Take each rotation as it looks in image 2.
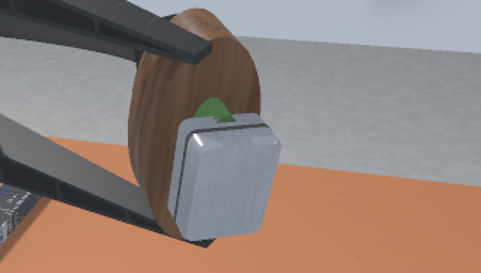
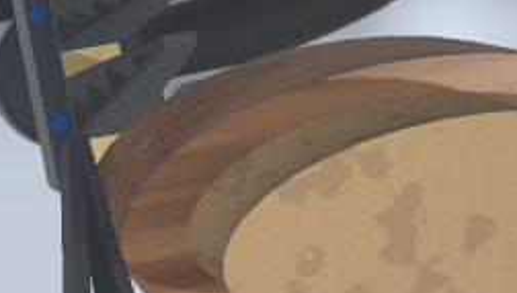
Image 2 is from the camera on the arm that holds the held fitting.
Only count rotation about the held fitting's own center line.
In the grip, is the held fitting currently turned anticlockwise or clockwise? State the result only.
Anticlockwise
